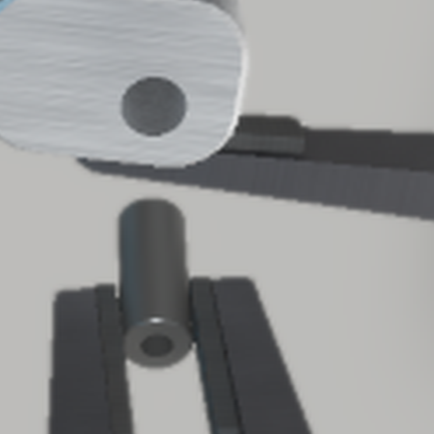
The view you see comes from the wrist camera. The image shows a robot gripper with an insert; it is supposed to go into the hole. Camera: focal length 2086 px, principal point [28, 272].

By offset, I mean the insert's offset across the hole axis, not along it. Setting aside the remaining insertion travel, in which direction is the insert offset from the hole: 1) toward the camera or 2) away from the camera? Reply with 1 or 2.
2
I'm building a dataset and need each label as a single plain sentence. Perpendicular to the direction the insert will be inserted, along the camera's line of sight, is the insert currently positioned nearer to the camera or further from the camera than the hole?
It is positioned further from the camera.
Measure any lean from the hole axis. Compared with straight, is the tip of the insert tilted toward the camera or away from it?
The tip is tilted 12° toward the camera.
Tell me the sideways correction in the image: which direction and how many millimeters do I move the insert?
Right, 1 mm
